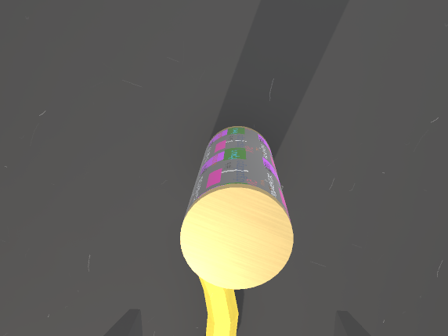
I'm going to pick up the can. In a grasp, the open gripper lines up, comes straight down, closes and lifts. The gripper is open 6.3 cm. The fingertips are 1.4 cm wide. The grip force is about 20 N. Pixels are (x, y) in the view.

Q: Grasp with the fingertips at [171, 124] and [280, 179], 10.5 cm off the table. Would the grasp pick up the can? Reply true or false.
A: false
